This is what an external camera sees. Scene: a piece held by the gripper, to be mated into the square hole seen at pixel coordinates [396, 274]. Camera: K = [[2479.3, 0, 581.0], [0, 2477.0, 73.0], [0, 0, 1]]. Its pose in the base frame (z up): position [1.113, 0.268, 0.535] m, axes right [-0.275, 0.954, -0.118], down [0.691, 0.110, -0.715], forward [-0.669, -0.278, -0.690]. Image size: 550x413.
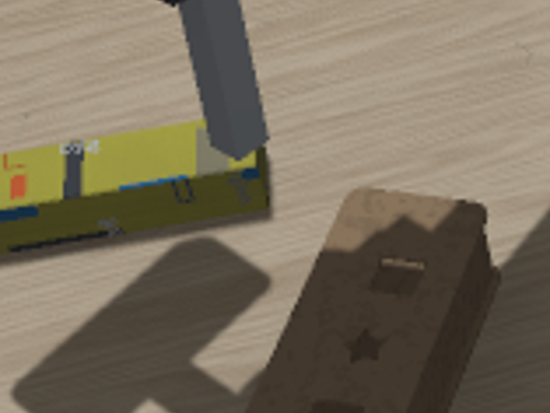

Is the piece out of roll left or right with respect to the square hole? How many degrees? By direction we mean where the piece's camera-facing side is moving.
Unclear from this view: probably between 35.0° left and 8.0° left. A closer look or another angle would help.

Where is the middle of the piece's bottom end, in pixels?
[240, 145]

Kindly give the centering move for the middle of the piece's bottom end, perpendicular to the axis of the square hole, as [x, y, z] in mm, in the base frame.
[3.7, 39.0, 0.0]

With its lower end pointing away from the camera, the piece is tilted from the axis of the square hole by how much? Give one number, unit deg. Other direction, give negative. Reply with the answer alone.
-4.8

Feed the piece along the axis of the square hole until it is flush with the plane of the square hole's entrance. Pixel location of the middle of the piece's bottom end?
[271, 246]

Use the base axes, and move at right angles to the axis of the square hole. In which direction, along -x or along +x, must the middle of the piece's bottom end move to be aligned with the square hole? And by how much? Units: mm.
+x, 3.7 mm

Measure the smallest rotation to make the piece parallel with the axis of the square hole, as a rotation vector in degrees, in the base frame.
[0, 6, 0]

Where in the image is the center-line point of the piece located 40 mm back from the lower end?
[214, 28]

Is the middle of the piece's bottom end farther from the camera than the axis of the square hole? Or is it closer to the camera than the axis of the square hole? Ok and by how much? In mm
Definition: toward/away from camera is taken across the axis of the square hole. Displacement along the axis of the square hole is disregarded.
farther, 23.6 mm

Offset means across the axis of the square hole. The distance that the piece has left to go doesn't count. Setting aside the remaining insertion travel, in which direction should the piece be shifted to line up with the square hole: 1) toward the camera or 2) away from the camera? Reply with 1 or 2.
1

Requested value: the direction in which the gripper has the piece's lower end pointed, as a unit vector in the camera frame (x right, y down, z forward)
[0.08, 0.78, 0.62]

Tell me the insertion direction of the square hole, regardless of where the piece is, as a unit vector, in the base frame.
[0.00, 0.00, -1.00]

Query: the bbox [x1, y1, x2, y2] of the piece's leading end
[214, 128, 266, 161]

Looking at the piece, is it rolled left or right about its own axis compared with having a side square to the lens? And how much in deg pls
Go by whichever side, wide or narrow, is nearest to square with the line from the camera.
Unclear from this view: somewhere between 30.0° right and 58.0° right. I'd look again from closer, or from another side.

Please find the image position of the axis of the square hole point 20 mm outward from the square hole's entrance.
[384, 226]
